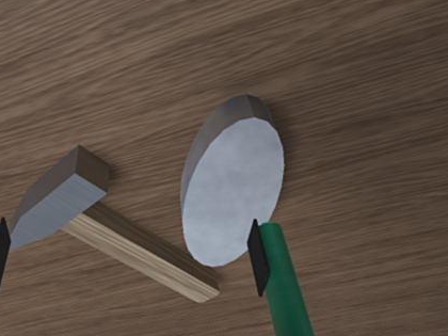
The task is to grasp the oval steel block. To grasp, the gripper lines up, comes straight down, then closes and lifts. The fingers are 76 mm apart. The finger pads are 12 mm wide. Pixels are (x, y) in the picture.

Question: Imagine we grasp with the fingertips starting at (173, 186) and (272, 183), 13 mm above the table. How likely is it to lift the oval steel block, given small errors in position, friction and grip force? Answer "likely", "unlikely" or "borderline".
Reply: borderline
